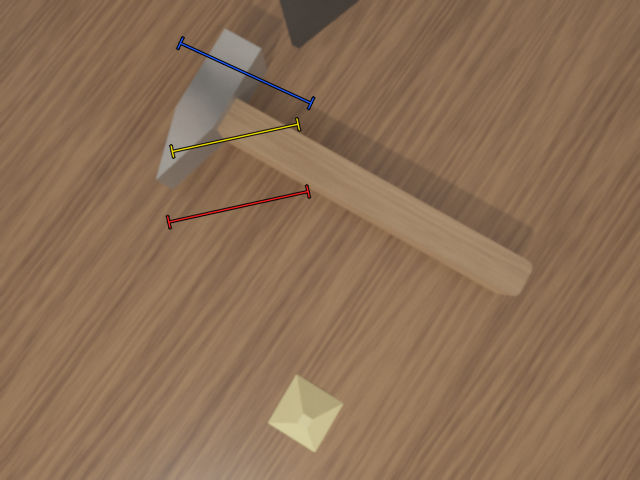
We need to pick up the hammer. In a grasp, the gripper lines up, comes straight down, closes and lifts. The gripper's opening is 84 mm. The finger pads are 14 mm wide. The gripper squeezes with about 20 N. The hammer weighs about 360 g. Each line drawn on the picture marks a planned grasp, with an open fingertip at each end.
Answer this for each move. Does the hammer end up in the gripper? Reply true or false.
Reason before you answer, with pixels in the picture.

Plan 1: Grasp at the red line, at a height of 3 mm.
Open fingertips: (168, 222) and (308, 191)
Way in: a finger hits the hammer at (309, 175).
Answer: false
